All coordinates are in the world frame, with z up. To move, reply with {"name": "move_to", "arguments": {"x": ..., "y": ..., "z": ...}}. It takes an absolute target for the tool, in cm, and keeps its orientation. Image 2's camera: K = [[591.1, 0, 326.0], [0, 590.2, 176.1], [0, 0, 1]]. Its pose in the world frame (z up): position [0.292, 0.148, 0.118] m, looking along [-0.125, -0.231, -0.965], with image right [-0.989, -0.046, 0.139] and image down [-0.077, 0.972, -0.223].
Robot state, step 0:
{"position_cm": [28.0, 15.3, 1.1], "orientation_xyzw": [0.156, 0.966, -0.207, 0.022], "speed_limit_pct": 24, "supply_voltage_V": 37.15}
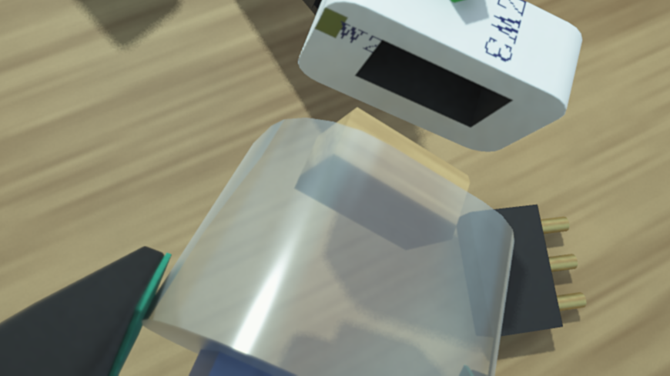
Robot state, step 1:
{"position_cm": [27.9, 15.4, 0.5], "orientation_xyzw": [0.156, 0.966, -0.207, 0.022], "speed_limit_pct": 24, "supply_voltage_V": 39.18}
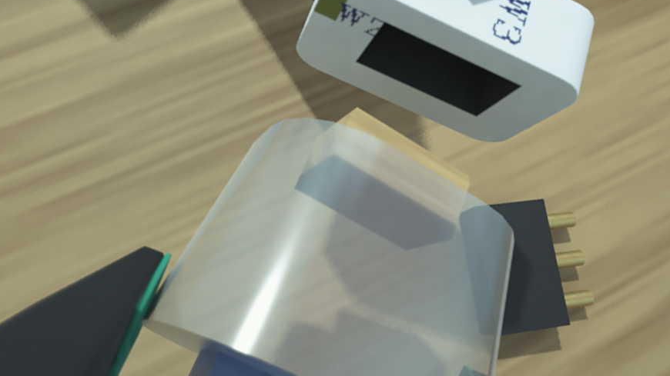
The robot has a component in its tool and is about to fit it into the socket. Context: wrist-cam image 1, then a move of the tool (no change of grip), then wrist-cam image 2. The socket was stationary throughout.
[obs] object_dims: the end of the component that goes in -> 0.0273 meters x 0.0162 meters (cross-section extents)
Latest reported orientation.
[0.156, 0.966, -0.207, 0.022]
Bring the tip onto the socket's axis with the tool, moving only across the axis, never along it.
{"name": "move_to", "arguments": {"x": 27.8, "y": 15.4, "z": 1.5}}
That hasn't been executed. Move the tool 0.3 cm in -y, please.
{"name": "move_to", "arguments": {"x": 27.9, "y": 15.1, "z": 0.5}}
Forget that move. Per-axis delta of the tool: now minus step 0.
[-0.1, 0.1, -0.6]
